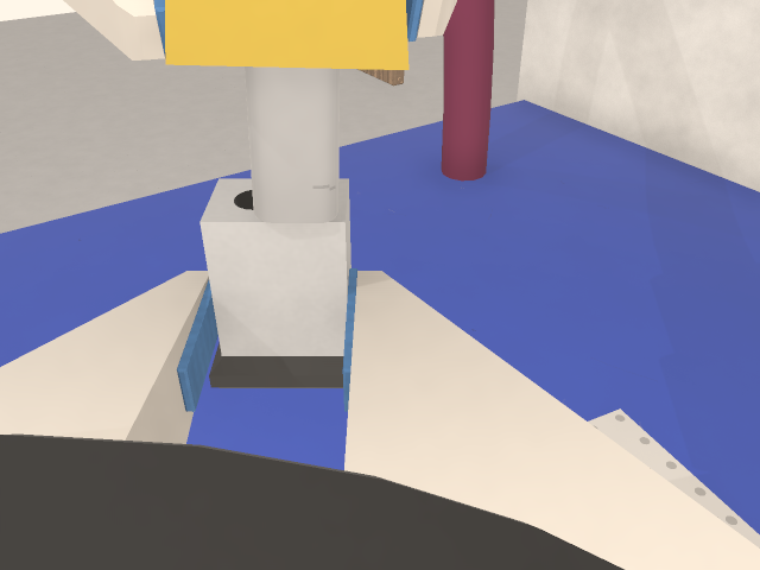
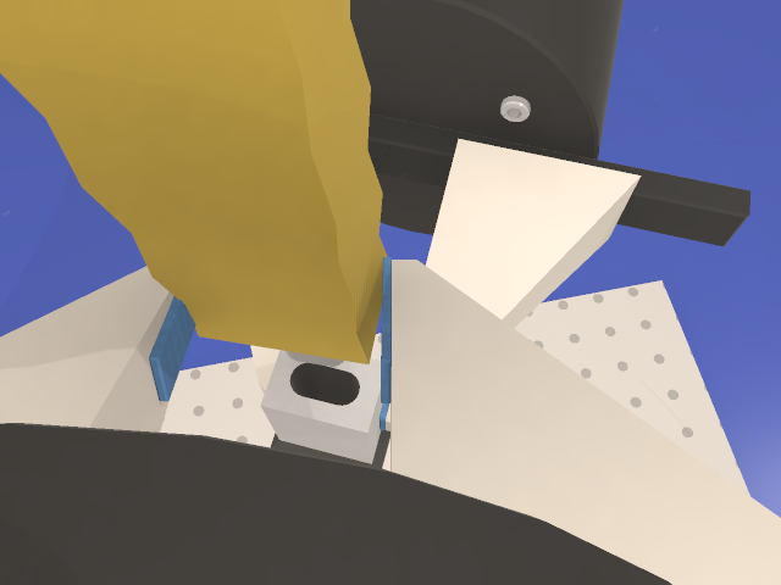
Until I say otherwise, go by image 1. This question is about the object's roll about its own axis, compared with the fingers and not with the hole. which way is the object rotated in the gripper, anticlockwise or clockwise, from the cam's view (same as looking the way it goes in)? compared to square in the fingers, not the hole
clockwise

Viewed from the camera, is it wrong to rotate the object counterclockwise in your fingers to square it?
No

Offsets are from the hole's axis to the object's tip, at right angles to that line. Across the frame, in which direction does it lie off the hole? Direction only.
right

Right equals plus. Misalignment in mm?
1.8 mm

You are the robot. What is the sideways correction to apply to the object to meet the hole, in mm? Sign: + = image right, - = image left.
-1.8 mm

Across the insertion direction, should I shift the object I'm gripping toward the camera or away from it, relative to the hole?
I should shift it away from the camera.

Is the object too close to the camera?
Yes.

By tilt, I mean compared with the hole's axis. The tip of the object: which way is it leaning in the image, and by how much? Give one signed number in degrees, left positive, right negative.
3°

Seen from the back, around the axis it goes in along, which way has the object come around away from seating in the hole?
Counterclockwise
